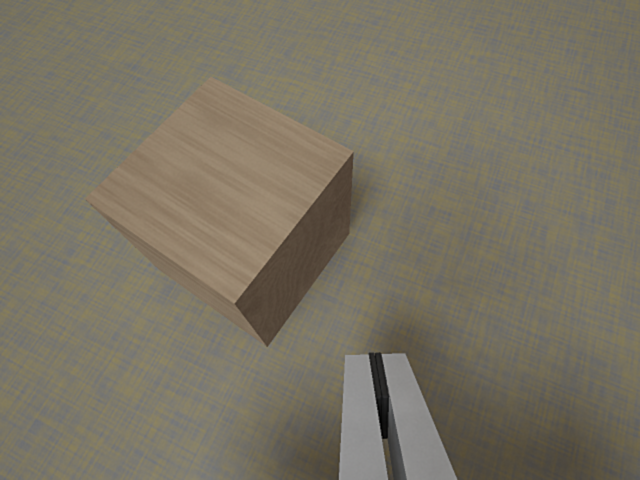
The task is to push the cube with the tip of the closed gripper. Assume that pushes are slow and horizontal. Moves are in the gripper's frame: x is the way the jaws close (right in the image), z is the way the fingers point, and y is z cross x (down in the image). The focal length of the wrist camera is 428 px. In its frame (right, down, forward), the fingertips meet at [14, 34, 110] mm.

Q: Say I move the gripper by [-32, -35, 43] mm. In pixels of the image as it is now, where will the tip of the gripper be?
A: [257, 193]

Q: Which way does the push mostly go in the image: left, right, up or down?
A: up

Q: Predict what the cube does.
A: It slides, and turns counterclockwise by about 10° (seen from above).

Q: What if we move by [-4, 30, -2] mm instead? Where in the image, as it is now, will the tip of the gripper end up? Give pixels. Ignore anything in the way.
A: [358, 458]

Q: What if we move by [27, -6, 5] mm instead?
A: [476, 338]

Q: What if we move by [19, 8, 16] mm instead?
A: [431, 350]

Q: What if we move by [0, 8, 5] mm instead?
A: [372, 380]

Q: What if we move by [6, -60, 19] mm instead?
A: [395, 120]
